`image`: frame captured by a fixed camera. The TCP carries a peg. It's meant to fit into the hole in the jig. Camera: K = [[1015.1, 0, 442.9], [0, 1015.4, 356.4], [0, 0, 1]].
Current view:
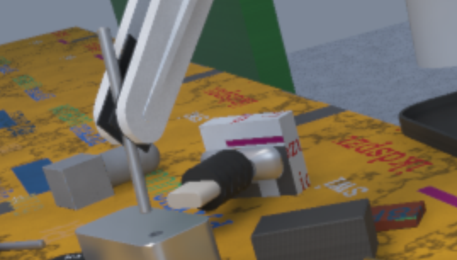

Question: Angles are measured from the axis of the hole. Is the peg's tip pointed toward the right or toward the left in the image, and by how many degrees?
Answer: Toward the left, 5°
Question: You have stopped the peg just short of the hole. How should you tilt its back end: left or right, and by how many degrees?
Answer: Left, 5°
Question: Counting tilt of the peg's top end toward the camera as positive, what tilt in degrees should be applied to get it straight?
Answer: 8°
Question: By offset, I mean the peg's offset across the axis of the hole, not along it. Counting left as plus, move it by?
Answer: -1.0 mm
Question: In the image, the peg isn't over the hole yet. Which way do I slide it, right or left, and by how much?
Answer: Right, 1.0 mm
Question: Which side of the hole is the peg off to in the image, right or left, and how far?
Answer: Left, 1.0 mm
